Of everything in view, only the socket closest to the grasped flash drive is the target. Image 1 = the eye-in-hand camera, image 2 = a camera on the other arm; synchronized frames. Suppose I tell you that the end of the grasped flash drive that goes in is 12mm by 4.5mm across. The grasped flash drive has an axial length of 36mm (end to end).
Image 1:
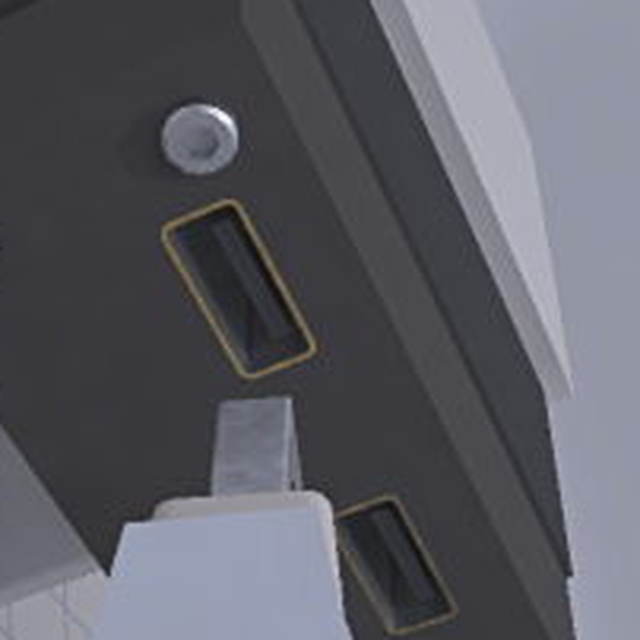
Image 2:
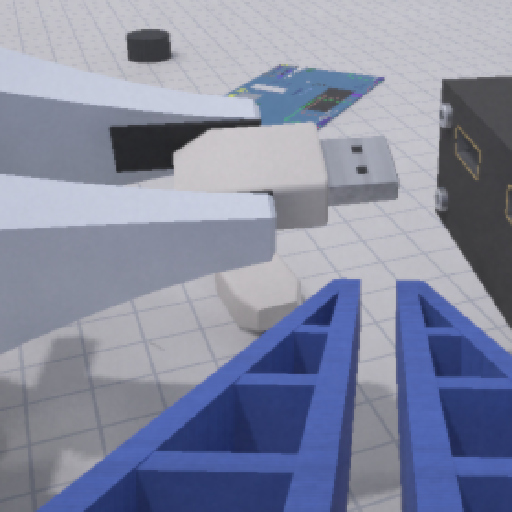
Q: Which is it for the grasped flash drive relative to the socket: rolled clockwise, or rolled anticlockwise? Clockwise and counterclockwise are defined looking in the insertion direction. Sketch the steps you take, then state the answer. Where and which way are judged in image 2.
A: Across its tip, its midline runs from (390, 176) to (392, 156)
Matched to the socket, that would run from (391, 178) to (391, 154)
So it's rolled about 19° clockwise
Answer: Clockwise
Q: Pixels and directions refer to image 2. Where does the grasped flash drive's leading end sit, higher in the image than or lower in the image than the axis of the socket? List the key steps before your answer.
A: Tip at (391, 166), socket at (467, 152)
Gap along the axis ≈ 14.9 mm
Pushed straight in, it lands at (474, 160)
Its miss has a component of 9.2 px toward the bottom of the picture
Scale that way ≈ 5.65 px/mm
Offset = 9.2 / 5.65 = 1.6 mm
Answer: Lower
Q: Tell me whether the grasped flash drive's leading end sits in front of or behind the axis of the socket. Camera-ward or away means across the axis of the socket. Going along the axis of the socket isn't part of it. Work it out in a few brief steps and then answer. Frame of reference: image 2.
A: Image 2: tip at (391, 166), socket at (467, 152)
Image 1: tip at (265, 475), socket at (240, 291)
Let g be the gap along the axis, d the offset away from image 2's camera, and s the offset downward in image 2
s ≈ 1.6 mm
In image 2 it looks 13.0 mm out along the axis: 0.95 g + 0.31 d = 13.0
In image 1 it looks 1.9 mm across the axis (right is positive): -0.77 d - 0.63 s = 1.9
Solving: g = 14.9 mm, d = -3.8 mm
Answer: In front
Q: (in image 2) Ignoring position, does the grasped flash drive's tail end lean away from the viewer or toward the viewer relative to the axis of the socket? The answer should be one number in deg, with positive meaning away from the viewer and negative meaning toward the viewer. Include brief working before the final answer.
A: If it were straight, the grasped flash drive would be seen about 77° from end-on
It's seen about 79° from end-on
Its tail end leans 79 - 77 = 2° away from the viewer, so its tip points toward the viewer
Answer: 2
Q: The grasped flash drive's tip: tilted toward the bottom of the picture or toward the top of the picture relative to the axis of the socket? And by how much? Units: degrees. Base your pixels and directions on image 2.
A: Up, 1°
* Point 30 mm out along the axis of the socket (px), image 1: (233, 590)
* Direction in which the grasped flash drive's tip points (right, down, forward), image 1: [0.04, -0.73, 0.68]
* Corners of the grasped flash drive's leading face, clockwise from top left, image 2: (385, 134), (399, 180), (397, 200), (384, 153)
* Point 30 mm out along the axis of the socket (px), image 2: (300, 163)
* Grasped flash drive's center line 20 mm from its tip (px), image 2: (274, 177)
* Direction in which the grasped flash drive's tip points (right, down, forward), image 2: [0.98, -0.09, 0.18]
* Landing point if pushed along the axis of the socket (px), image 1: (266, 338)
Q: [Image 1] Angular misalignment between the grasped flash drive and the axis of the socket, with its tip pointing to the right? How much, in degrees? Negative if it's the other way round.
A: 2
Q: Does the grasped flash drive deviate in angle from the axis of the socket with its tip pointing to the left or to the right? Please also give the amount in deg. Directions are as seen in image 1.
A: Right, 2°
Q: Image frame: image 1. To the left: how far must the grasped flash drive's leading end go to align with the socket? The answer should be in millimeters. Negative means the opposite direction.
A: 1.8
